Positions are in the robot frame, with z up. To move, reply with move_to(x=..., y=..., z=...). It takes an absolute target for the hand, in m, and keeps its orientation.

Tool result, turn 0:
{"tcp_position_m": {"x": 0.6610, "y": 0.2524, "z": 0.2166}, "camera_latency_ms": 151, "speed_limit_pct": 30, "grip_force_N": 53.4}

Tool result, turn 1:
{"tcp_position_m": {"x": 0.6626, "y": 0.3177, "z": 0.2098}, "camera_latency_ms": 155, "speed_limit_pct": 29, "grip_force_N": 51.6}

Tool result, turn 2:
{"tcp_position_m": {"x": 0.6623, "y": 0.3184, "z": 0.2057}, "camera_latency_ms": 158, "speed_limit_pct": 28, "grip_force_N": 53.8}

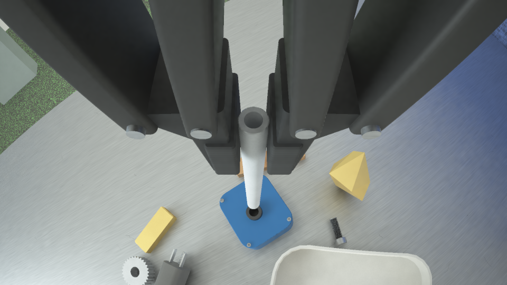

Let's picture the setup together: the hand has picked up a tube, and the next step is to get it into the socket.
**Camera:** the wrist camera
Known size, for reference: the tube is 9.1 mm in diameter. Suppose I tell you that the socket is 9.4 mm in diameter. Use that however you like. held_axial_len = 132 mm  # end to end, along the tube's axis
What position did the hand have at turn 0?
{"x": 0.6610, "y": 0.2524, "z": 0.2166}
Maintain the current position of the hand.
move_to(x=0.6623, y=0.3184, z=0.2057)
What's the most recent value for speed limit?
28%
